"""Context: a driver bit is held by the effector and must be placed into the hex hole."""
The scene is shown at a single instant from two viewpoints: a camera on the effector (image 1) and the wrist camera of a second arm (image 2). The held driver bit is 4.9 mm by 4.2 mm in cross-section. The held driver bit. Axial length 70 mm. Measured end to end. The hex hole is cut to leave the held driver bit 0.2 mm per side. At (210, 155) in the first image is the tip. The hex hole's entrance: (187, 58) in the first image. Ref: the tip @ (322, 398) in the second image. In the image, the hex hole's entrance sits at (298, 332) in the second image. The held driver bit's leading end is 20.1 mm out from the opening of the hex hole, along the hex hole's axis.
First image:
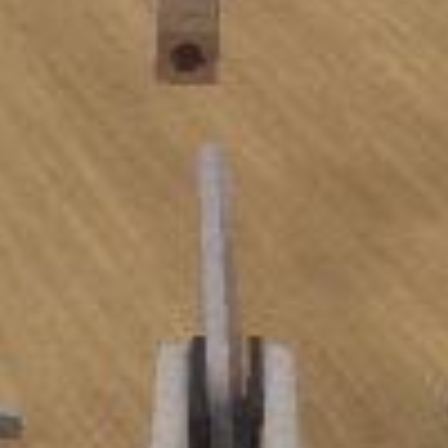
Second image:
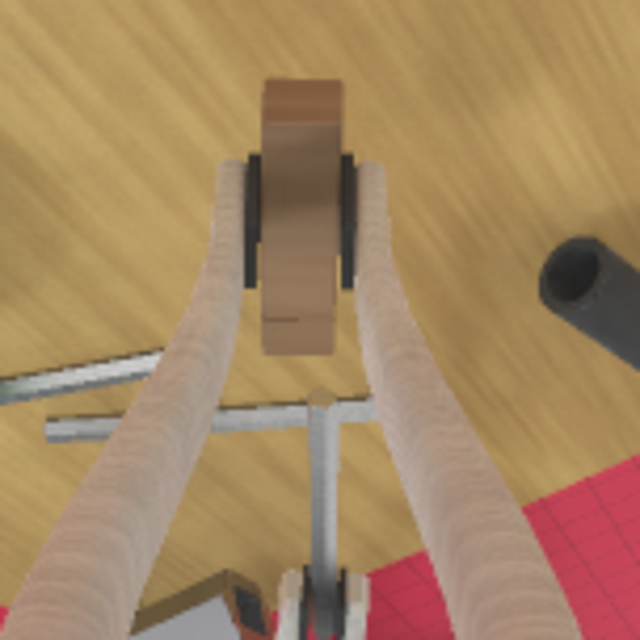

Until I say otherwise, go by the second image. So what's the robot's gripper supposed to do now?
Tilt the driver bit's tail end 2° toward the viewer, pivoting on its tip. Roll it 17° clockwise, as seen from its tail end. Move the driver bit 3.6 mm to the left and 5.6 mm toward the viewer. Then guide it straight in.
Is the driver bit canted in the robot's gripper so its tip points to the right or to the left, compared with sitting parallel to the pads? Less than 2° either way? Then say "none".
Left
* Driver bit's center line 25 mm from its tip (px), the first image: (216, 255)
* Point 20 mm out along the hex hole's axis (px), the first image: (185, 118)
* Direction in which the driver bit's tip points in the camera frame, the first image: [-0.01, -0.59, 0.81]
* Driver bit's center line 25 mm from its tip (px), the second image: (322, 494)
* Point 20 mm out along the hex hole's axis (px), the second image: (296, 426)
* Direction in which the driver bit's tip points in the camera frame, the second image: [-0.02, -0.76, -0.65]
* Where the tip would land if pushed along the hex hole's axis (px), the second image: (325, 302)
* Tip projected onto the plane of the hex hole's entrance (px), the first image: (210, 92)
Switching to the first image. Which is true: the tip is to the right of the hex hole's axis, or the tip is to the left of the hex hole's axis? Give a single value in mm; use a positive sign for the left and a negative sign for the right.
-3.5
